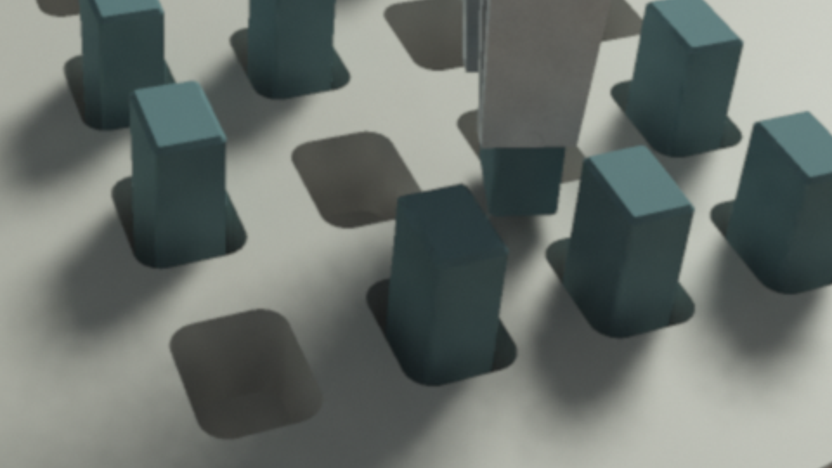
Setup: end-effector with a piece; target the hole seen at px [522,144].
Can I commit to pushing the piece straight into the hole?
No. Roll the piece 18° counterclockwise, as seen from its upper end. Move the piece 13.9 mm to the far side. Then slide it straight in.
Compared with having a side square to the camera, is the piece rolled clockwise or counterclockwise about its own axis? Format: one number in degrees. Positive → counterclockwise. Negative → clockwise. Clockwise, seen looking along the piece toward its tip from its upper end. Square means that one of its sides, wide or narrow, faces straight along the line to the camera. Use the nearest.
11
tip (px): (517, 187)
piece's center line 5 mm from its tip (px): (519, 162)
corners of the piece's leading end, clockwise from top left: (483, 160), (539, 159), (551, 215), (493, 216)
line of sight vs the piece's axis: 51°
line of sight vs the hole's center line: 52°
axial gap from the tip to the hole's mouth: 2.1 mm
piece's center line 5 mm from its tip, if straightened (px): (520, 163)
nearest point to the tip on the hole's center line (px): (524, 134)
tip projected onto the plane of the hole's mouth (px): (515, 197)
